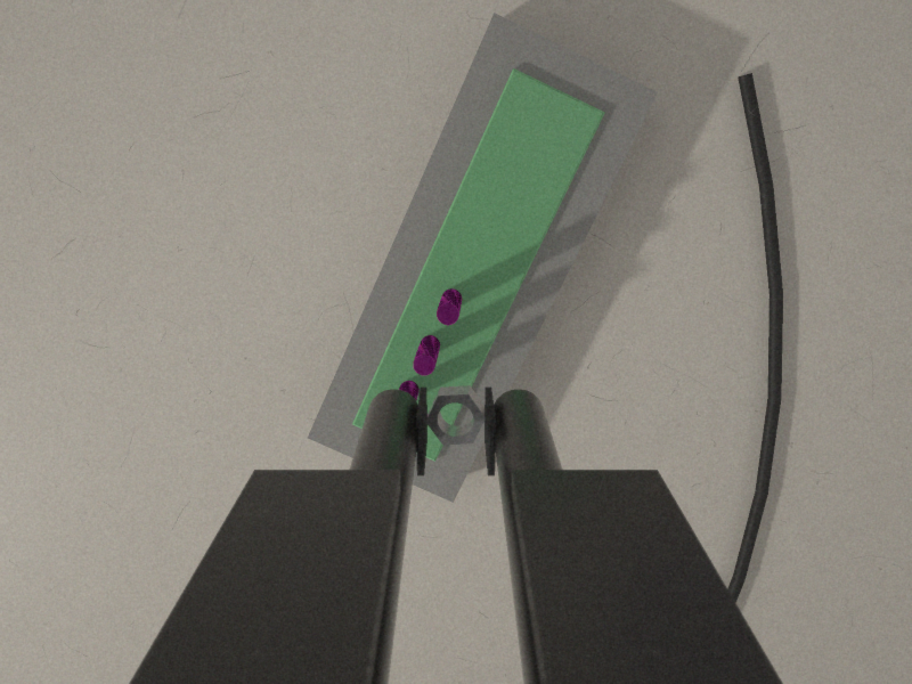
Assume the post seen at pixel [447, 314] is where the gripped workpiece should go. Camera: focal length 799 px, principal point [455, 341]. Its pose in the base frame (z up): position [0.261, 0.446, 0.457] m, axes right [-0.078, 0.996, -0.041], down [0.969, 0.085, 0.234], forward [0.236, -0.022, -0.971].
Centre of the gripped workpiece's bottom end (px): [457, 410]
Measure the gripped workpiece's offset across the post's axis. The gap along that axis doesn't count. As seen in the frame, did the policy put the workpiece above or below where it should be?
Below
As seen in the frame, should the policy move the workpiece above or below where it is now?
Above
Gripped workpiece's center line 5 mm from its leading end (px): [455, 419]
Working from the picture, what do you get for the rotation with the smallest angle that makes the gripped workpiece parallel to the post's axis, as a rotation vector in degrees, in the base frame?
[-2, -2, 0]
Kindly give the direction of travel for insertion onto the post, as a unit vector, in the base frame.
[0.00, 0.00, -1.00]
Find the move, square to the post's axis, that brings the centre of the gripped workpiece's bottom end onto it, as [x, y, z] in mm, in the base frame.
[-6.4, -5.3, 0.0]
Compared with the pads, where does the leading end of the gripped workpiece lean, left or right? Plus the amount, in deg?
Right, 4°
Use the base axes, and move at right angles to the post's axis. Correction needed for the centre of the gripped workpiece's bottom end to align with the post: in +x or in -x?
-x
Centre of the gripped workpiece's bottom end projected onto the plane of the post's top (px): [466, 340]
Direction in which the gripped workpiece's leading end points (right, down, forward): [0.08, -0.27, 0.96]
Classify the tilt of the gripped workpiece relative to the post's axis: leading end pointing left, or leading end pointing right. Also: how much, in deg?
Right, 2°
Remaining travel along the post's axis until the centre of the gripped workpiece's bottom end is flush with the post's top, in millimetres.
Can't tell exactly when looking along the axis: probably 53 to 74 mm. A look from the side would help.
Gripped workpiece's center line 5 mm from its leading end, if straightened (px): [456, 418]
